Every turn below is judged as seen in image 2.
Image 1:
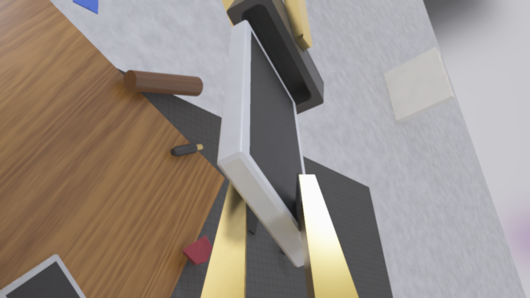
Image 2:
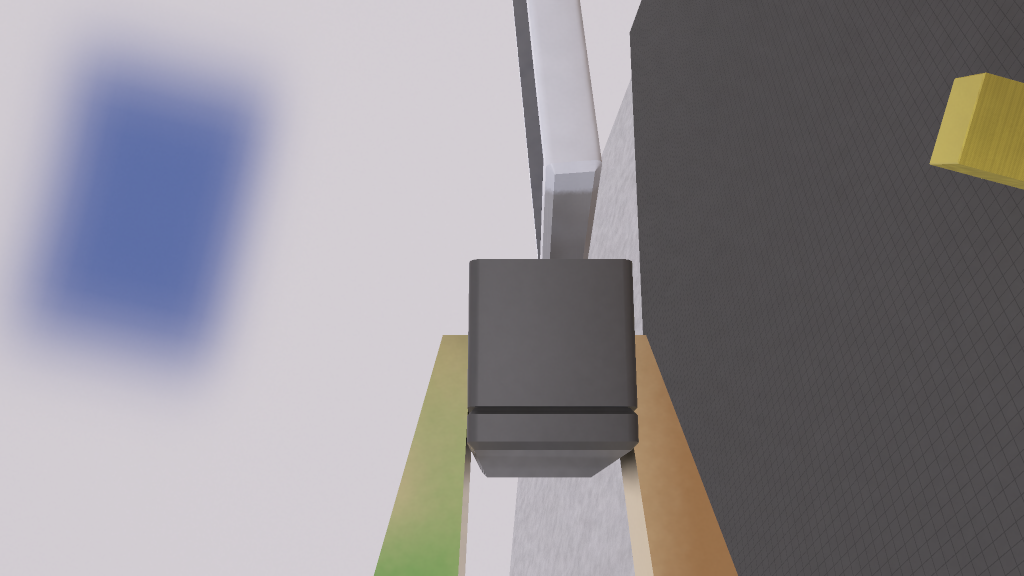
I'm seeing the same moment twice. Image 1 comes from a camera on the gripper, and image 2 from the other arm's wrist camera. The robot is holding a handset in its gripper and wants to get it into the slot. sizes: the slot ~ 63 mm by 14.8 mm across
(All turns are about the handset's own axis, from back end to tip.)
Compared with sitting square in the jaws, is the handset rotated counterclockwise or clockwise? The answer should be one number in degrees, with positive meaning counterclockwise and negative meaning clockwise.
-29
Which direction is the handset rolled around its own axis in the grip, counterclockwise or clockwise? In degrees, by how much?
Clockwise, 29°
